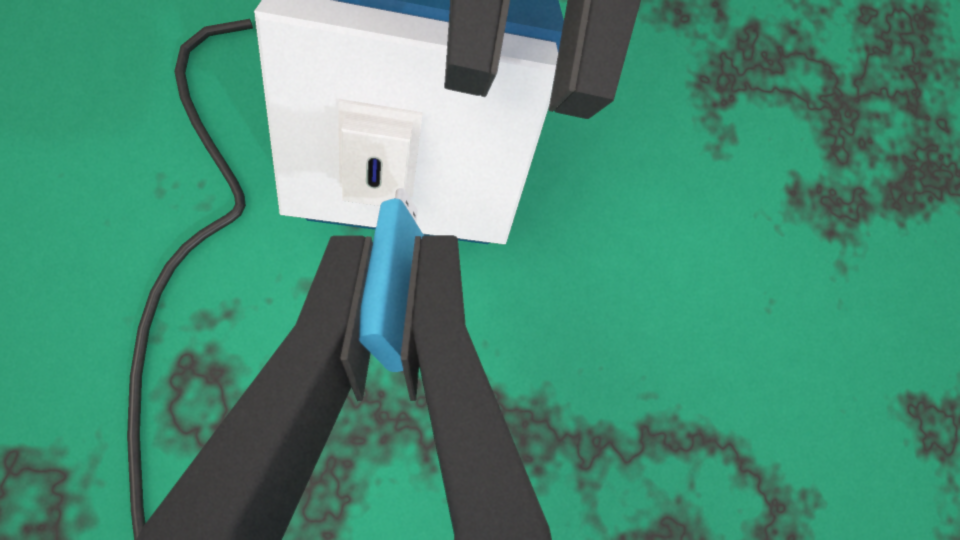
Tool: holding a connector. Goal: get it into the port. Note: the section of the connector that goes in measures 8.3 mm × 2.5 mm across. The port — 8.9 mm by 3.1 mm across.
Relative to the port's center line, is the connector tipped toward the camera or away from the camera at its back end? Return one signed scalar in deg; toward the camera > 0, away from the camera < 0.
-1
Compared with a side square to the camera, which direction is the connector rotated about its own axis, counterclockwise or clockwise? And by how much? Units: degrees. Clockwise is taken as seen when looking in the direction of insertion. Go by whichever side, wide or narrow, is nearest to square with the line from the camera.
counterclockwise, 32°
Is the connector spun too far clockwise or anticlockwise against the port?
anticlockwise
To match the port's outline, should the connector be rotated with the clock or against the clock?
with
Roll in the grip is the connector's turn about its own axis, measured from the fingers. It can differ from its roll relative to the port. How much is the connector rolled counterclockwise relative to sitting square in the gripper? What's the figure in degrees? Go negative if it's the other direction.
+20
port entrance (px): [374, 172]
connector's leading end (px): [407, 200]
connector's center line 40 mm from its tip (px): [385, 347]
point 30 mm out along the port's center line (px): [354, 264]
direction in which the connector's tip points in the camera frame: [0.00, -0.75, 0.66]
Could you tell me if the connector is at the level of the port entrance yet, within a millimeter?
no
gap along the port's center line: 8.9 mm
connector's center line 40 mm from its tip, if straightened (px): [386, 345]
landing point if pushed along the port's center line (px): [410, 176]
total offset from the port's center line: 8.7 mm
